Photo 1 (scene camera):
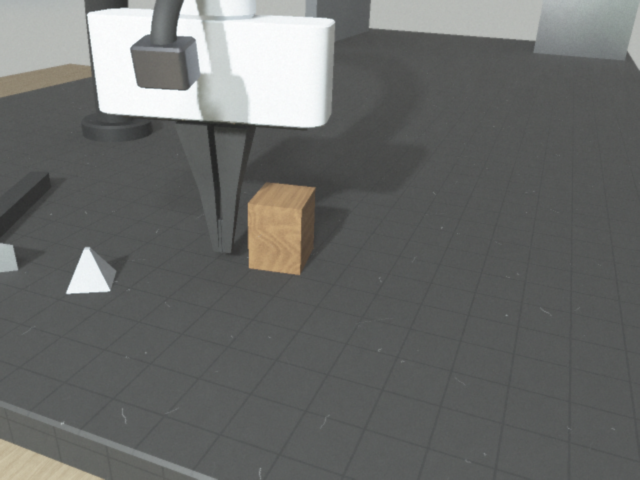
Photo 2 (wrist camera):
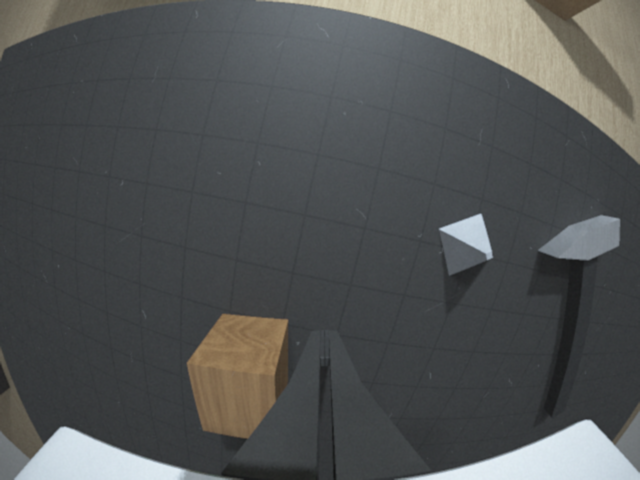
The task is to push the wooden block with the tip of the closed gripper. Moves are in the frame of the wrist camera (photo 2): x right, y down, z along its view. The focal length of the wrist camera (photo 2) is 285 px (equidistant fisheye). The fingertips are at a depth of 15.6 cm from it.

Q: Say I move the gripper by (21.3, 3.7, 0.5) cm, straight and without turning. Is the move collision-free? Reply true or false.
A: false
